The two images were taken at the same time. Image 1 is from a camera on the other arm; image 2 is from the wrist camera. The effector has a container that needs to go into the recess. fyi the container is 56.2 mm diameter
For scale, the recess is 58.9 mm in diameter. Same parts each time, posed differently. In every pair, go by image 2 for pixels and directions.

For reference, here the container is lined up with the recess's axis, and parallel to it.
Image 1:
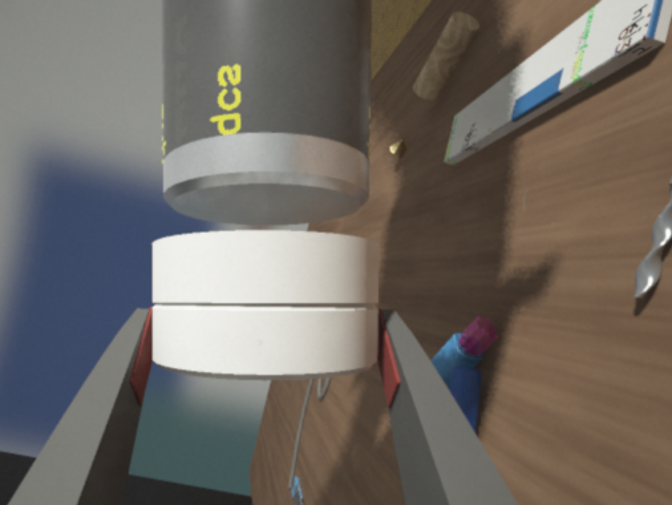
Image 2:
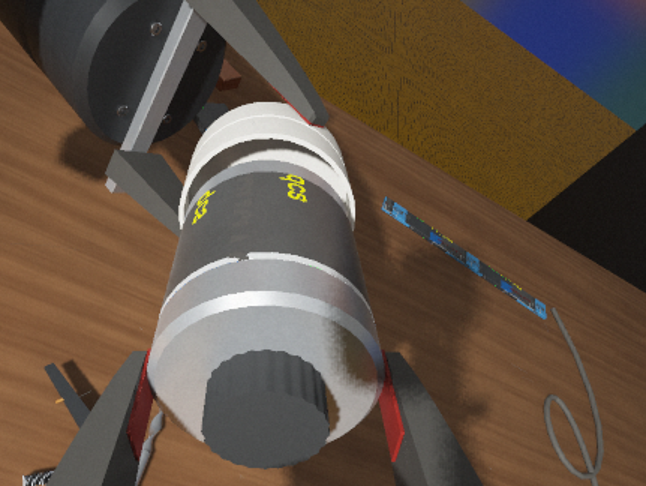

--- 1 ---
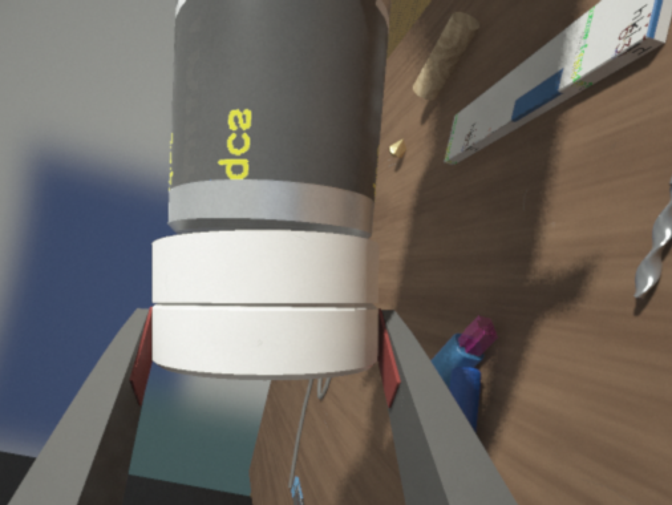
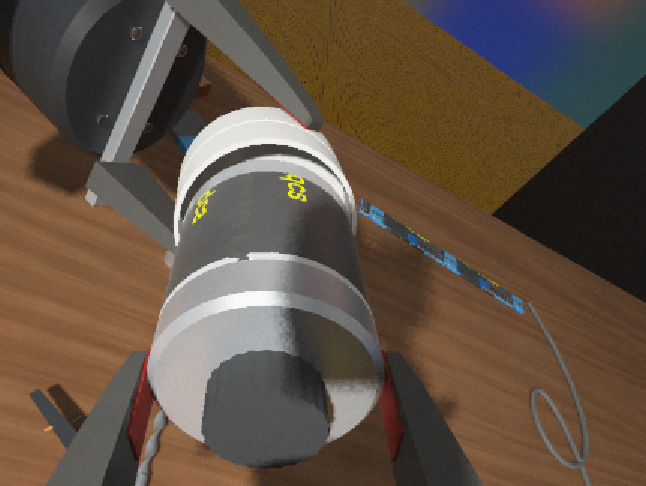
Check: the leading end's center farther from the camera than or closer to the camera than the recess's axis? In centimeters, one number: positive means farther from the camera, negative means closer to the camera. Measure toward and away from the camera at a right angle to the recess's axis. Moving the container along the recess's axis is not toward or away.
+0.1

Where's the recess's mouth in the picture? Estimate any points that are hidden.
x=266, y=233

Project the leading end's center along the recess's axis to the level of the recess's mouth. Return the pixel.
x=266, y=236
